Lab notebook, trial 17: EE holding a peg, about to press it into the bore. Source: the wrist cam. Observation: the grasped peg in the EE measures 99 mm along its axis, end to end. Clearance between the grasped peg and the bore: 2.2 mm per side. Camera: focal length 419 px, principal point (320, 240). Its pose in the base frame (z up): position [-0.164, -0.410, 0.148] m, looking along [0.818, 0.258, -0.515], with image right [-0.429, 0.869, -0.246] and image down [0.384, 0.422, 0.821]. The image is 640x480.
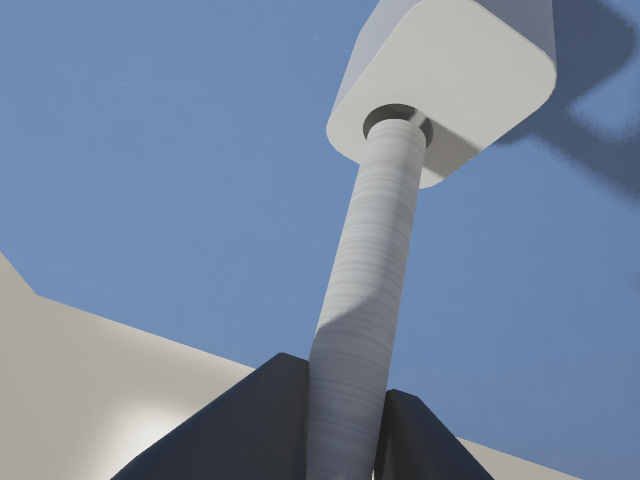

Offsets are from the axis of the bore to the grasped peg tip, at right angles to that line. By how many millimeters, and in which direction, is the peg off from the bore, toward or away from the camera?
2 mm toward the camera
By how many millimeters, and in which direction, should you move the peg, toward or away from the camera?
2 mm away from the camera
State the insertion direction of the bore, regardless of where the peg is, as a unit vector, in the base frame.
[0.00, 0.00, -1.00]
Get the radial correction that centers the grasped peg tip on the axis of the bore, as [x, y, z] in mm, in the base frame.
[1.8, 0.6, 0.0]
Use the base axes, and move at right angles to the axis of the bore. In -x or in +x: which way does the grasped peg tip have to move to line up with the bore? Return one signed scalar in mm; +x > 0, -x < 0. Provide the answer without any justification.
2
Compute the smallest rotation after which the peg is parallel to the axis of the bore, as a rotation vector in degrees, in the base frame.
[0, 0, 0]
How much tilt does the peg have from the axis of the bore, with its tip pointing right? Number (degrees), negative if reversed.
0
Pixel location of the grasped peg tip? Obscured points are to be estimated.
(396, 139)
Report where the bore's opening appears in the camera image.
(397, 132)
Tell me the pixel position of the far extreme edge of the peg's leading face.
(393, 156)
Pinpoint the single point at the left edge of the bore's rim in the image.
(362, 126)
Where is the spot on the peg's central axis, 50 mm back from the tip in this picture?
(365, 286)
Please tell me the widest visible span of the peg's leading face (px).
51 px
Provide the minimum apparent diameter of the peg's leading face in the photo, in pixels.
37 px
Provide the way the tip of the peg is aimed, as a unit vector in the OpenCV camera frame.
[0.24, -0.83, 0.51]
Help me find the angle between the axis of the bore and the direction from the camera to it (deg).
43 deg
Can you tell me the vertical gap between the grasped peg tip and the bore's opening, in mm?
5 mm
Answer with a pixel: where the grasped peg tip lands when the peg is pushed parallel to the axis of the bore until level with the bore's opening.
(399, 128)
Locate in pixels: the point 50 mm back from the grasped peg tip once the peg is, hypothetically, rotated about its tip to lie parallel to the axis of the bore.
(365, 285)
